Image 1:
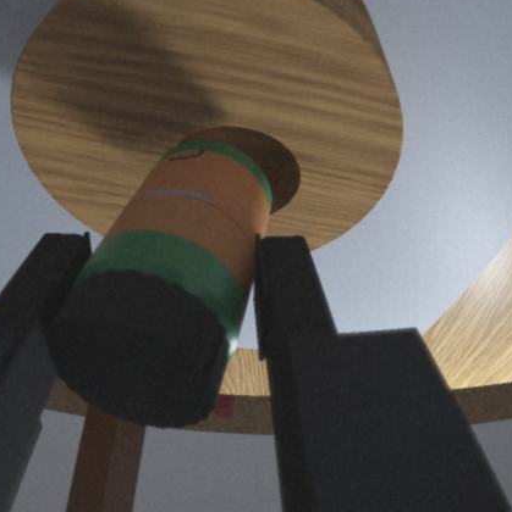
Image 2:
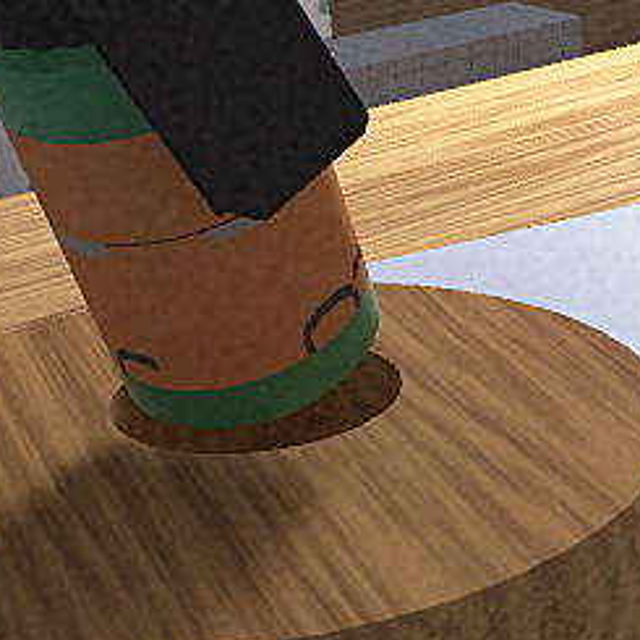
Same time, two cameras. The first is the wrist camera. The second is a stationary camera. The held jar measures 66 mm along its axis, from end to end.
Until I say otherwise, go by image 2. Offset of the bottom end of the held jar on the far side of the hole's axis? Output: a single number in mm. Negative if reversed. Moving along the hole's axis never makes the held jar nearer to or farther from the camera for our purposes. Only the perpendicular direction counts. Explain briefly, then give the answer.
Image 2: leading end at (256, 353), hole at (256, 392)
Image 1: leading end at (211, 192), hole at (233, 178)
Let g be the gap along the axis, d the offset away from image 2's camera, and s the offset to the right in image 2
s ≈ 0.7 mm
In image 2 it looks 5.1 mm out along the axis: 0.93 g + 0.38 d = 5.1
In image 1 it looks -5.6 mm across the axis (right is positive): 0.93 d - 0.37 s = -5.6
Solving: g = 7.8 mm, d = -5.7 mm
So: -5.7

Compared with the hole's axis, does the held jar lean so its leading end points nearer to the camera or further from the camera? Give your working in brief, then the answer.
If it were straight, the held jar would be seen about 69° from end-on
It's seen about 56° from end-on
Its rear end leans 69 - 56 = 13° nearer to the camera, so its leading end points further from the camera
So: Further

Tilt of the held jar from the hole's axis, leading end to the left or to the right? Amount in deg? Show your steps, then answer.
Leading end at (256, 353)
20 mm back along its center line: (207, 227)
If it were straight, that would be at (236, 206)
The difference has a component of 31.9 px to the left
At about 8.03 px/mm, that's 31.9 / 8.03 = 4.0 mm
Its rear end leans asin(4.0 / 20) = 12° that way, so its leading end points to the right
So: 12° right

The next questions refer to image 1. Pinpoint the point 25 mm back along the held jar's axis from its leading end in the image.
(187, 245)

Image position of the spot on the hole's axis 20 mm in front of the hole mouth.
(227, 231)

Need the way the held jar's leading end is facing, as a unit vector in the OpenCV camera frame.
[0.21, -0.46, 0.86]

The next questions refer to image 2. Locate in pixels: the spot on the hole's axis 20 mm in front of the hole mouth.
(237, 252)

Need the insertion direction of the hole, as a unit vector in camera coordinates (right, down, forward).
[0.03, 0.86, 0.50]

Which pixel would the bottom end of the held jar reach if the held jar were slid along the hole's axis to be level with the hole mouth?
(264, 408)

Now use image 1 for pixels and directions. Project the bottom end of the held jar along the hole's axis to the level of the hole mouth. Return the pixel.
(214, 172)

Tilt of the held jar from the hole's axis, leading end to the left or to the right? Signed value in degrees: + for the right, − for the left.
9

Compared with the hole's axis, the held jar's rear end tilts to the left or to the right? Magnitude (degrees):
9° left
